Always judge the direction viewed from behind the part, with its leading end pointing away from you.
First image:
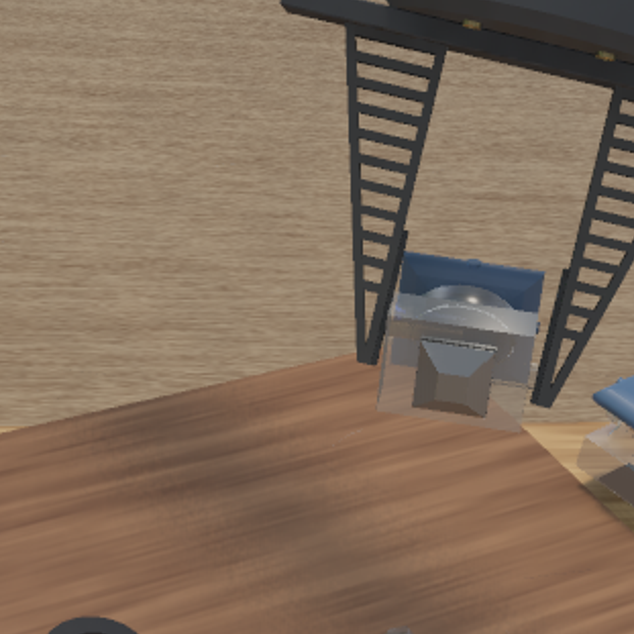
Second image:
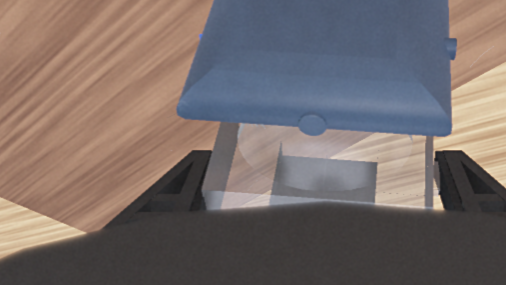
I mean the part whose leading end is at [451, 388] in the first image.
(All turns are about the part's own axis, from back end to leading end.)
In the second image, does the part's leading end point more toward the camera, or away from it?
Away
